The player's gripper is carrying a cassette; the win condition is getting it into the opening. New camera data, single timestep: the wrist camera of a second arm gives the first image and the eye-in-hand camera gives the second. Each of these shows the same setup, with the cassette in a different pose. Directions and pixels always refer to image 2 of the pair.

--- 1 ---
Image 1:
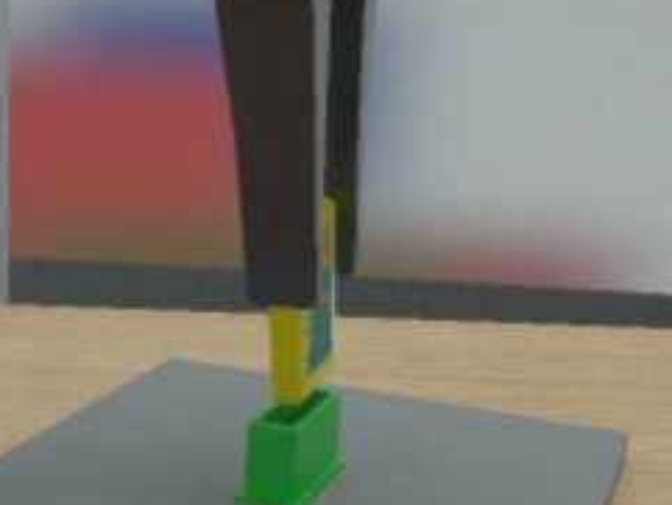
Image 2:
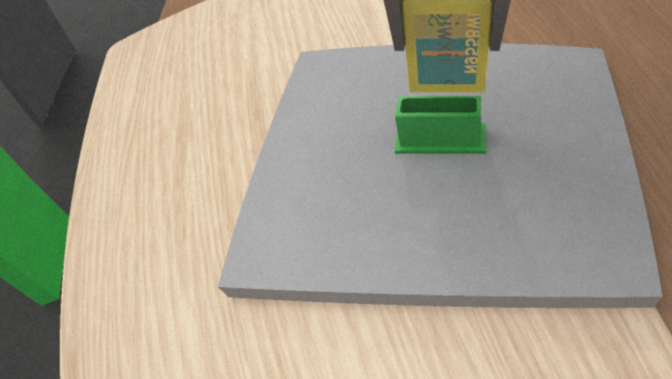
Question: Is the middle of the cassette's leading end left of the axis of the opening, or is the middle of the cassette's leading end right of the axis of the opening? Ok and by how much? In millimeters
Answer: right, 3 mm
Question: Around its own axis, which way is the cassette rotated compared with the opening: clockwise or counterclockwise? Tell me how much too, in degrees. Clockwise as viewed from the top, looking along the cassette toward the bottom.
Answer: counterclockwise, 2°
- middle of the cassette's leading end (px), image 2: (447, 87)

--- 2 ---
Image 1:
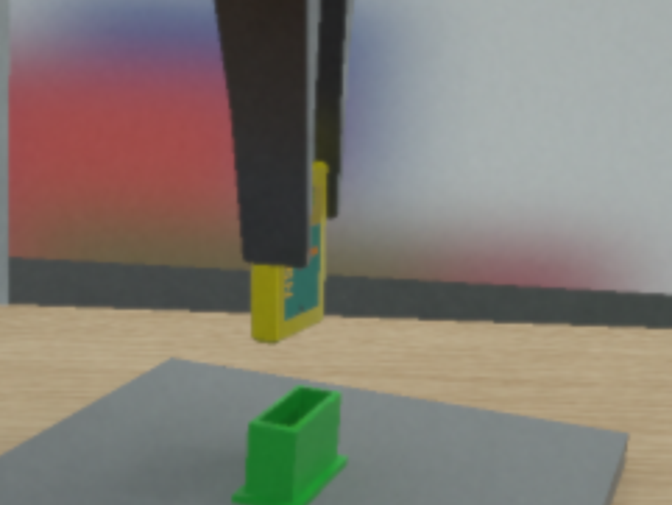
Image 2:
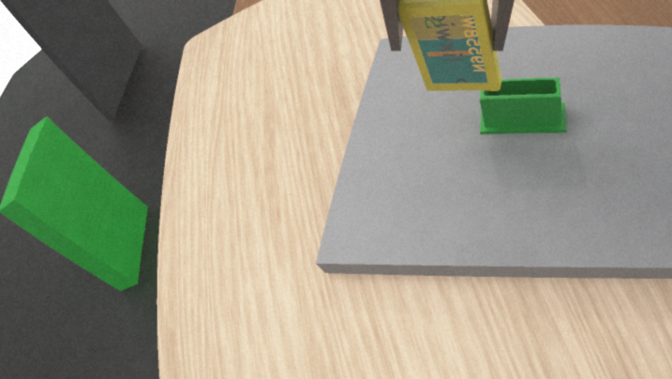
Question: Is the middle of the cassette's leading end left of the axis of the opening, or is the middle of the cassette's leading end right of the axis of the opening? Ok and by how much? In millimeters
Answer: left, 20 mm
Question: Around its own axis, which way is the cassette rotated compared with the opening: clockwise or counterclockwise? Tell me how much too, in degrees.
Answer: clockwise, 5°
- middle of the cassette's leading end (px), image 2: (464, 86)

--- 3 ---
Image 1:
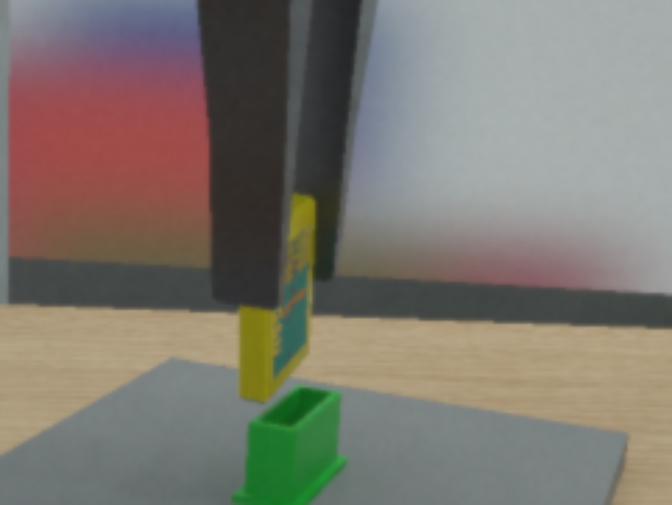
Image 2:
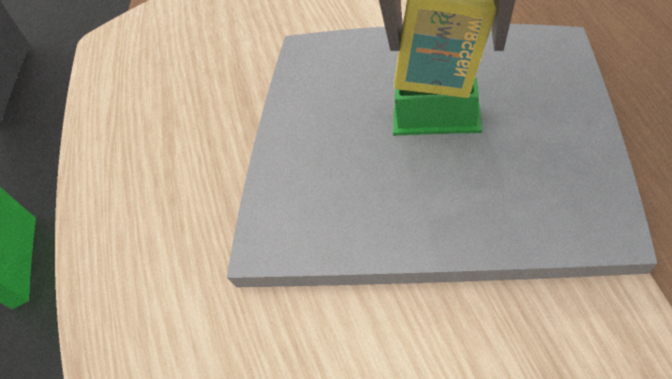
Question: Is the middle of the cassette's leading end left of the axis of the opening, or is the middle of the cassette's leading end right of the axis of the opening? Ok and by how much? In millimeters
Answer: left, 2 mm
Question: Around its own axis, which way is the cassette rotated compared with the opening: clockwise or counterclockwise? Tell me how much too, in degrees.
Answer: clockwise, 1°
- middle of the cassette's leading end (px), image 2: (431, 89)

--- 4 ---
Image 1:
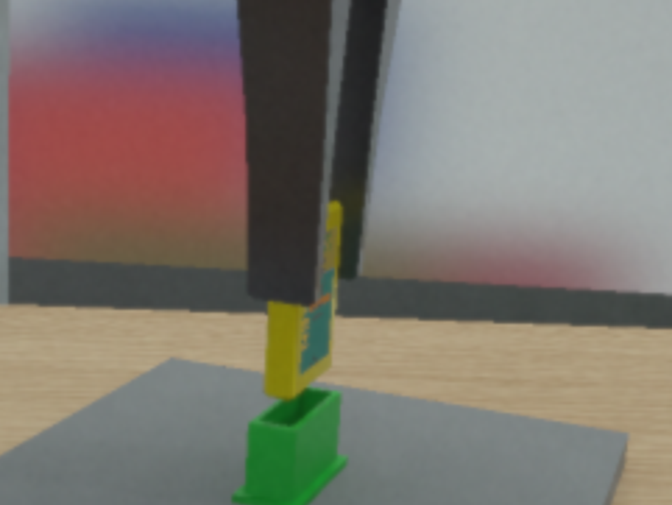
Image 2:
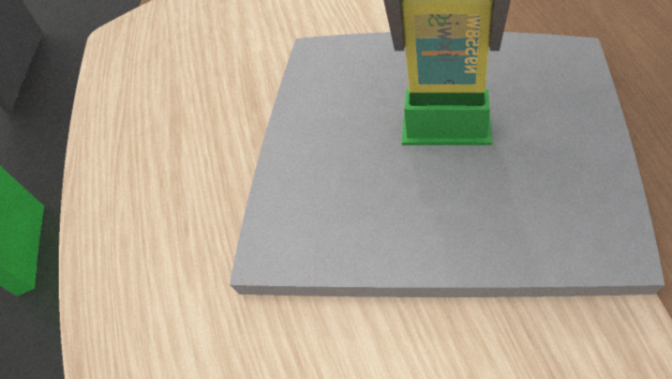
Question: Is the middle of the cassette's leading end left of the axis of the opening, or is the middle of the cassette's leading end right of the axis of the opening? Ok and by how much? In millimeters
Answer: 0 mm
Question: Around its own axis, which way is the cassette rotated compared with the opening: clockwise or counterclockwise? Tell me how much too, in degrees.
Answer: 0°
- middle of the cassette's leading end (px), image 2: (447, 87)

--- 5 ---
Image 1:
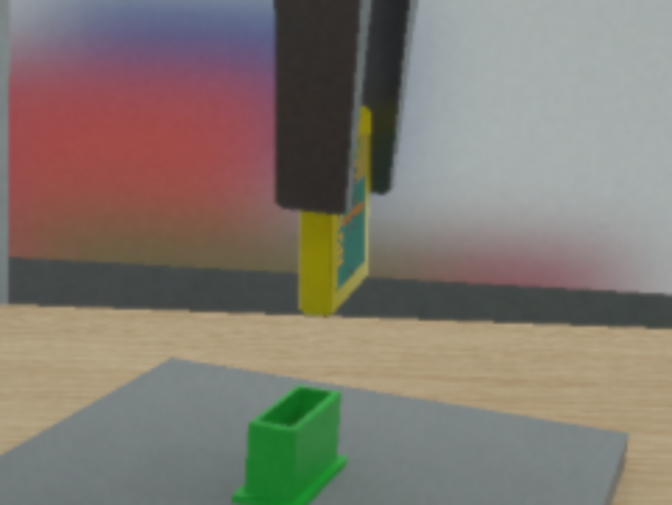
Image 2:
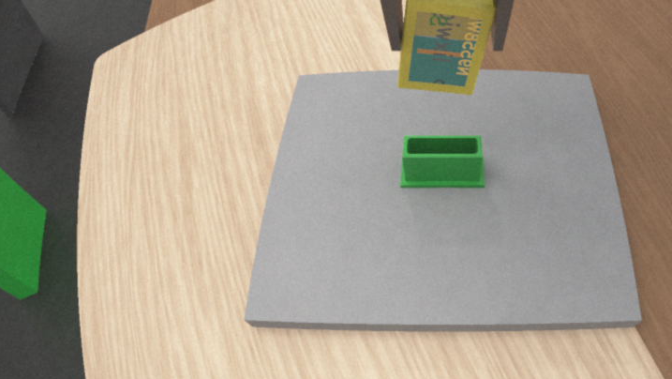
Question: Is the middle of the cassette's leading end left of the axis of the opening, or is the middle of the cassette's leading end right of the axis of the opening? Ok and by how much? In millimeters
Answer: left, 2 mm
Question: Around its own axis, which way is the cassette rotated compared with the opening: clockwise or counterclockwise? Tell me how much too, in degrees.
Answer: 0°
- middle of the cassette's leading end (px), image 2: (434, 86)
